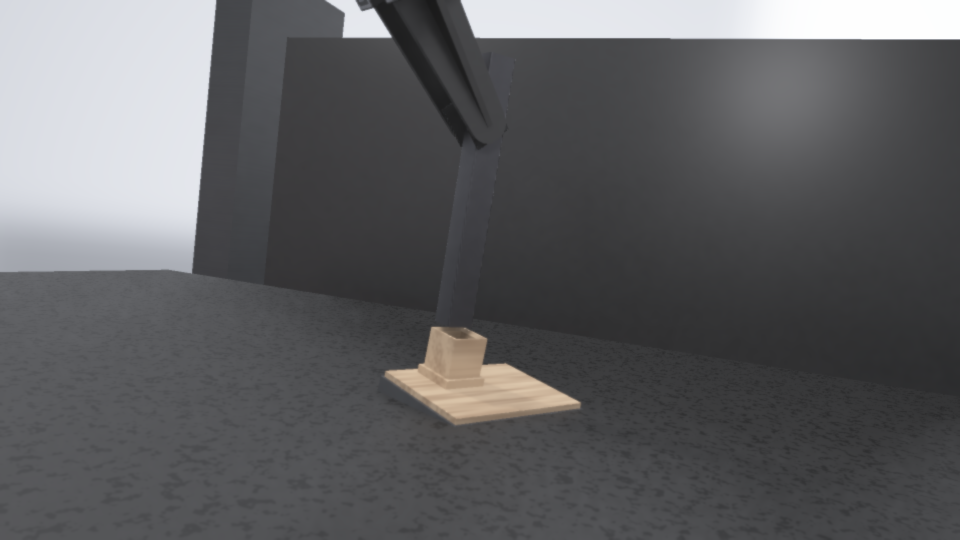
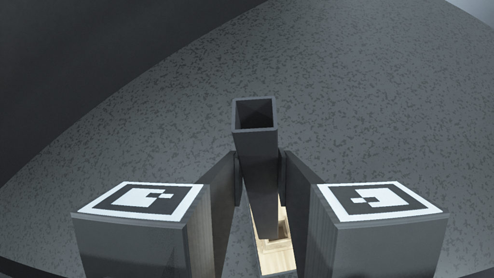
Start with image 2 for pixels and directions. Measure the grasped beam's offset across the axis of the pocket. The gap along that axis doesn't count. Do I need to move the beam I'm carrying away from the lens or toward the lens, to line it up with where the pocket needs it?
I need to move it away from the lens.

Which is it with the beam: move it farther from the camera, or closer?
Move it farther from the camera, 2 mm.

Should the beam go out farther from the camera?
Yes

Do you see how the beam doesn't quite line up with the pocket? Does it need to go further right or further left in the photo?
It needs to go further right.

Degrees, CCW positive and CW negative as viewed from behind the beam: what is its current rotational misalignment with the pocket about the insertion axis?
-9°

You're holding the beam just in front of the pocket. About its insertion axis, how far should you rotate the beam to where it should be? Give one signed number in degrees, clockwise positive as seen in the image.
-9°

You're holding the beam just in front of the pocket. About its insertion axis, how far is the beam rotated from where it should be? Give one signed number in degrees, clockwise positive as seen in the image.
+9°

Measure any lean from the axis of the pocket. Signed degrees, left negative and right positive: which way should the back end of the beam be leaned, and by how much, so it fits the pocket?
+3°
